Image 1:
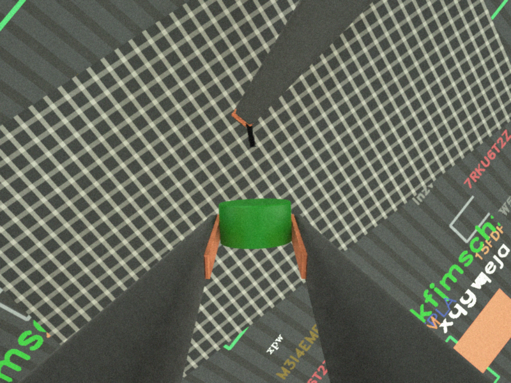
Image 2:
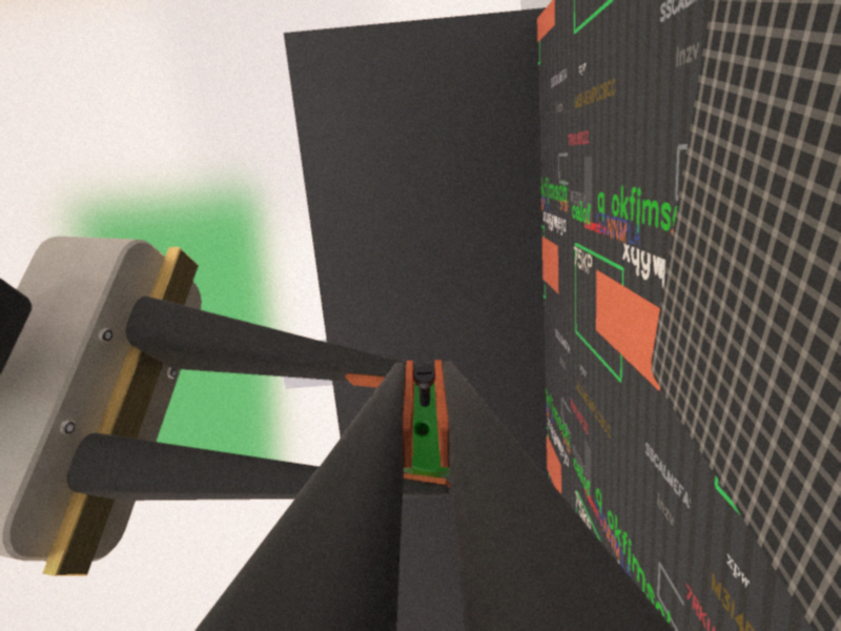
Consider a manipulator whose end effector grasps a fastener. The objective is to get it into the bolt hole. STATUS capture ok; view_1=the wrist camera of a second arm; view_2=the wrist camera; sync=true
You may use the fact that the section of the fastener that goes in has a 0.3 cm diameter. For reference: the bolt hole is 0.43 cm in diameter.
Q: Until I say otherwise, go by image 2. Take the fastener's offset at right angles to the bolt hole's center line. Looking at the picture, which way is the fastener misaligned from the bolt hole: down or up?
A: Up
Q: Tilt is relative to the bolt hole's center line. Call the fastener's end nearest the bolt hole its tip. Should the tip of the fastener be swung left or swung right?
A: It should be swung left.
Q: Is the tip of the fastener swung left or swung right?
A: It's swung right.
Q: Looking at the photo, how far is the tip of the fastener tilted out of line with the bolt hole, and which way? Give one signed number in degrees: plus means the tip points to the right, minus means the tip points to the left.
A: 2°
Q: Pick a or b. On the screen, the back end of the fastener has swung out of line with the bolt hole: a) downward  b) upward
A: b
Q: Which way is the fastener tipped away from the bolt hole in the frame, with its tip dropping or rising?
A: dropping
